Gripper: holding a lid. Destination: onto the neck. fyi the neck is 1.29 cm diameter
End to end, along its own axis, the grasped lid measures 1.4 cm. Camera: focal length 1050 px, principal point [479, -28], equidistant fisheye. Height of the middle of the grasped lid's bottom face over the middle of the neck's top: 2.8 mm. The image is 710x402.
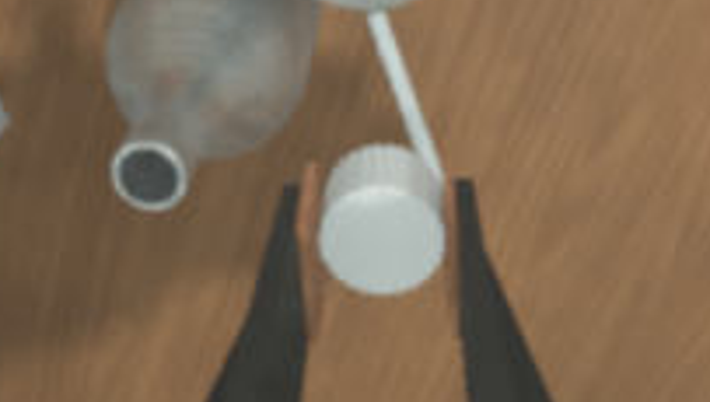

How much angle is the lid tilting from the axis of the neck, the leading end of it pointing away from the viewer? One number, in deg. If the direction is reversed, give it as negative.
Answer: 0.6
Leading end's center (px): [384, 197]
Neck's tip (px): [148, 176]
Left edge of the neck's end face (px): [111, 166]
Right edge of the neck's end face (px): [185, 187]
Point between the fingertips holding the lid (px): [382, 217]
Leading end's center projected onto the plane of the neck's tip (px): [384, 189]
